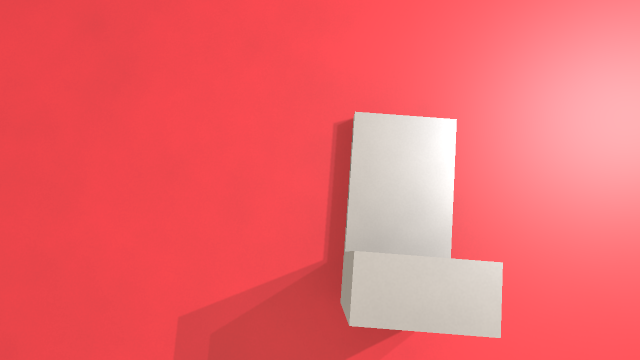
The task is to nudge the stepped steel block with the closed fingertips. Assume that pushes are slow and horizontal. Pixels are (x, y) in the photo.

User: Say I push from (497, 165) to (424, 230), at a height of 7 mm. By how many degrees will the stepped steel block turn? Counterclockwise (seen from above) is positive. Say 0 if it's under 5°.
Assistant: 18
